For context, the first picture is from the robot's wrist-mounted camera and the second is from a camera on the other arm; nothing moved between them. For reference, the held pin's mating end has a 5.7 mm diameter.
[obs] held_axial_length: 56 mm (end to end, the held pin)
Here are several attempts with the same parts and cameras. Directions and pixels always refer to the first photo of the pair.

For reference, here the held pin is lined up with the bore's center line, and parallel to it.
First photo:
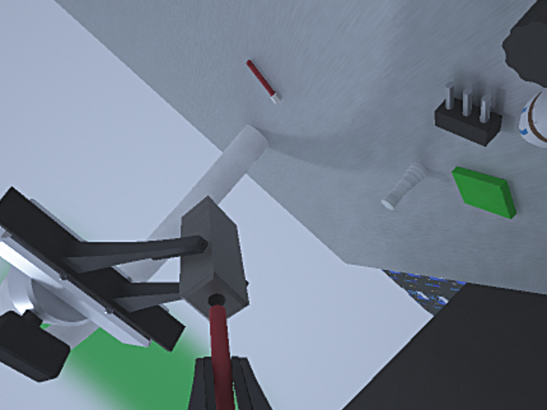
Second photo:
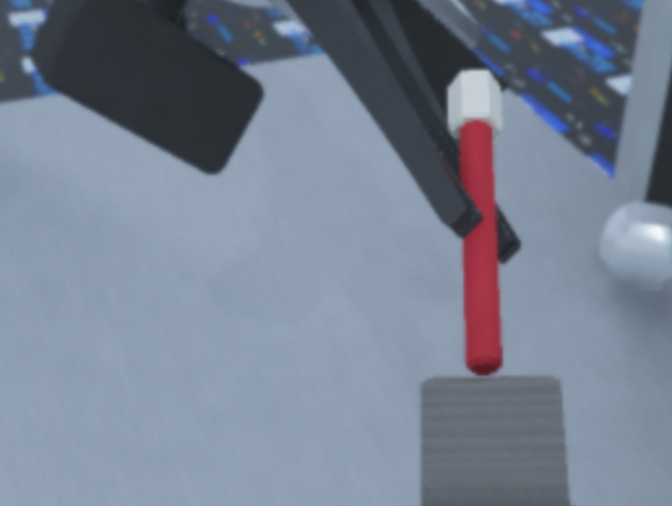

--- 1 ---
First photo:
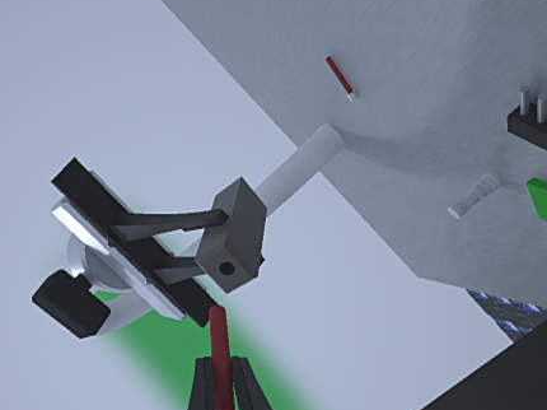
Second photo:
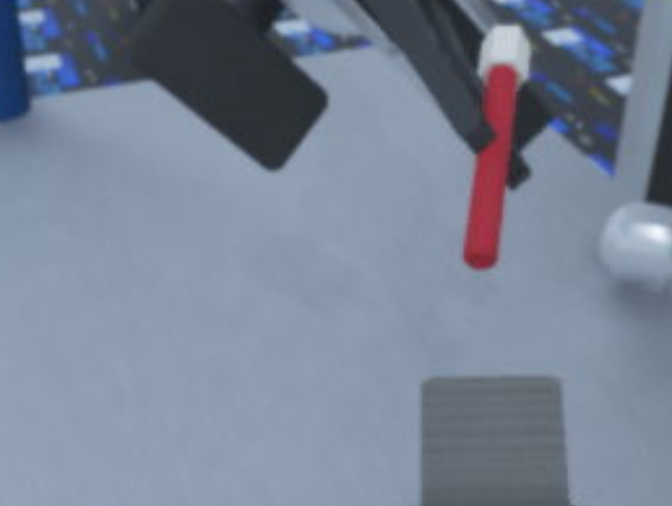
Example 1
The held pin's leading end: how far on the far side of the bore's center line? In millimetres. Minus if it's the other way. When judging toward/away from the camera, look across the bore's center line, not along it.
0
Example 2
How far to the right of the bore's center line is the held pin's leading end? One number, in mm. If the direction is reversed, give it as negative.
0
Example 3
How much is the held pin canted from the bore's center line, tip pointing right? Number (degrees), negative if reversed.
-11.0
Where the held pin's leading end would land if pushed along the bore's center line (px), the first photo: (226, 268)

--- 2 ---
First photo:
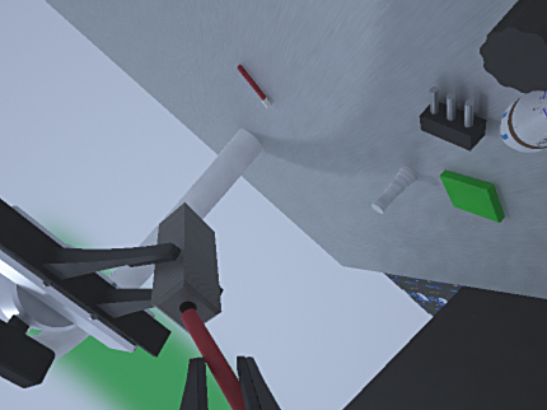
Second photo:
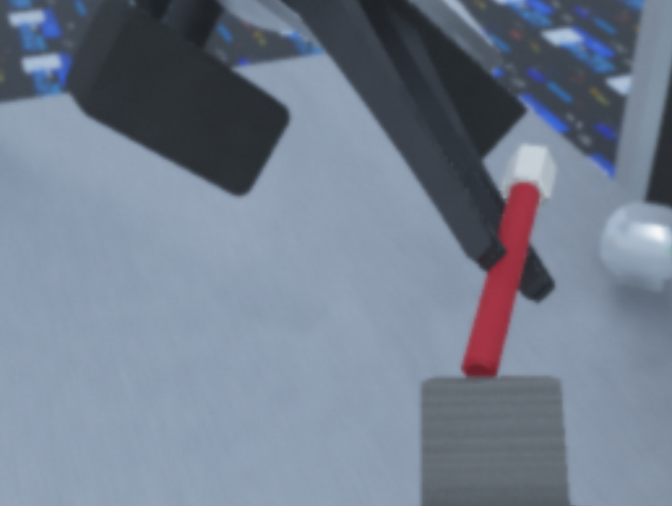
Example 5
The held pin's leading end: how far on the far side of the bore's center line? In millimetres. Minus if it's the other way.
-1
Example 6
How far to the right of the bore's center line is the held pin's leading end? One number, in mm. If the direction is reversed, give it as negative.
0
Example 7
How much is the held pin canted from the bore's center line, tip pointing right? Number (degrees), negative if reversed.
-20.5
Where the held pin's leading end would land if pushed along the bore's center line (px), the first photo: (188, 305)

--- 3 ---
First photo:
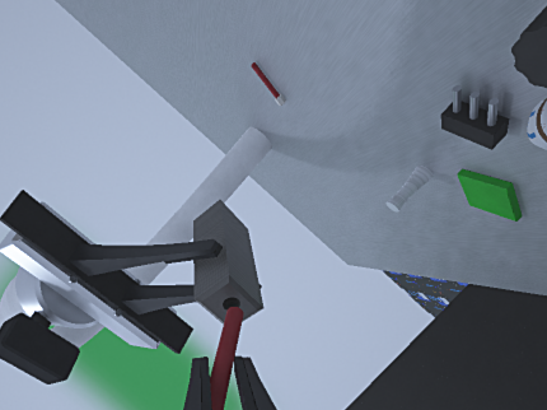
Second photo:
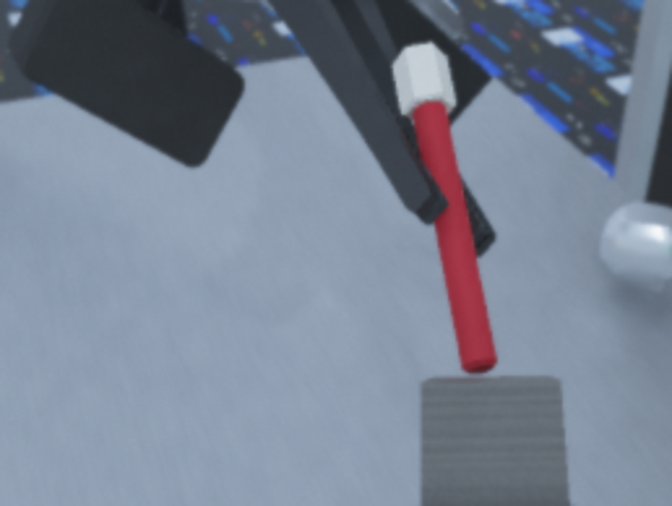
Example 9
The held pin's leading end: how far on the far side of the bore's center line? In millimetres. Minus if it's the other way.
-1
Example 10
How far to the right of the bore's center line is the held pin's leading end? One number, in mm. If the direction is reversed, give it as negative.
1
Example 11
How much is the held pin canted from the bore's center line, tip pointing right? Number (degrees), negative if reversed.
12.7
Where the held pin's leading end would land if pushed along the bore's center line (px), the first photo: (234, 301)

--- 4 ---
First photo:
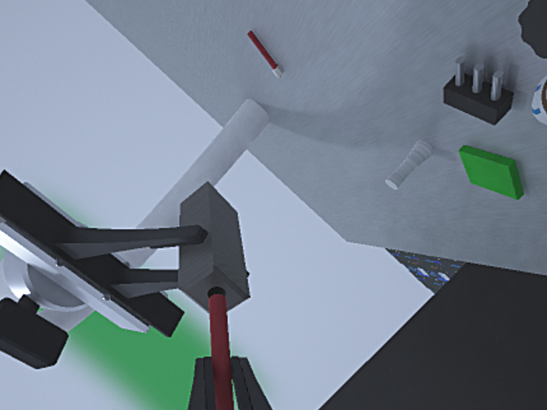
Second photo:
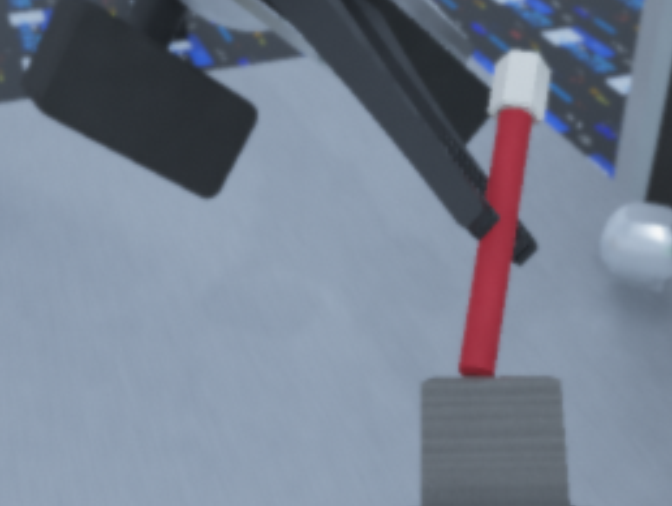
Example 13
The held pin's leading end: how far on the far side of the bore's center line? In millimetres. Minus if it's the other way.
-2
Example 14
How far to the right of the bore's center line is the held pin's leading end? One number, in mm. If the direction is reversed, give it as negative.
0
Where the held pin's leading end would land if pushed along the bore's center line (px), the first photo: (216, 289)

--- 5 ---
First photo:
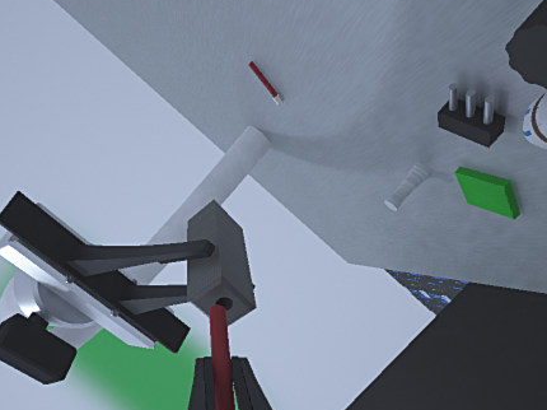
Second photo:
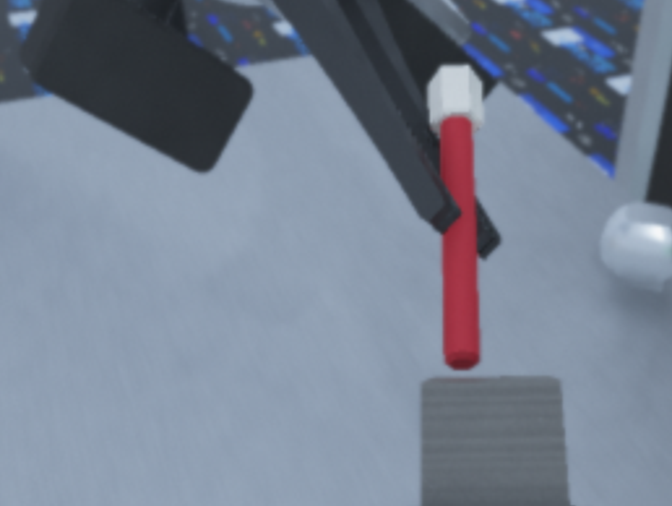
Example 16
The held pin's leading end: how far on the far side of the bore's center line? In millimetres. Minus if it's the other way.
-2
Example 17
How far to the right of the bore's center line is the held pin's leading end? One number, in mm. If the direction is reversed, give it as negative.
-2
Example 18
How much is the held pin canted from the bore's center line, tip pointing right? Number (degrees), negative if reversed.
0.0
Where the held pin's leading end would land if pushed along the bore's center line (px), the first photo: (216, 299)
